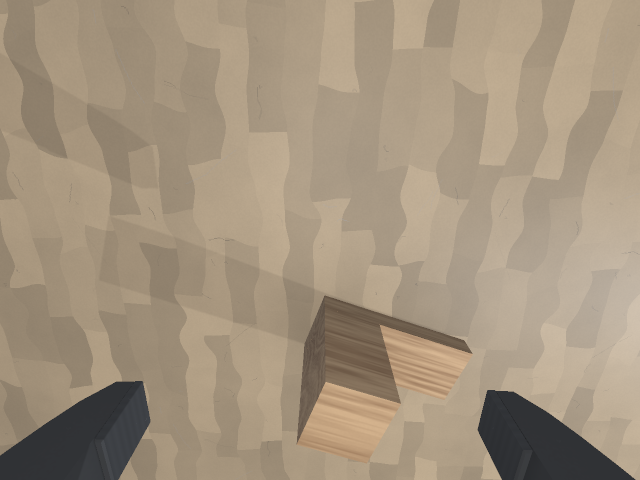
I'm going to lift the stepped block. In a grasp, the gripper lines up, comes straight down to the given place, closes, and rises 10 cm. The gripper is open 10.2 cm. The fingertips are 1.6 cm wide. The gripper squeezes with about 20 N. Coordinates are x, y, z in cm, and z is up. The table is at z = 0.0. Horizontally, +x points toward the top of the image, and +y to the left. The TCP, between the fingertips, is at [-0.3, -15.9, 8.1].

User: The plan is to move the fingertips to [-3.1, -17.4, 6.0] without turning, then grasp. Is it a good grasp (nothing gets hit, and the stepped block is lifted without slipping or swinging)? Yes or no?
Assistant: Yes
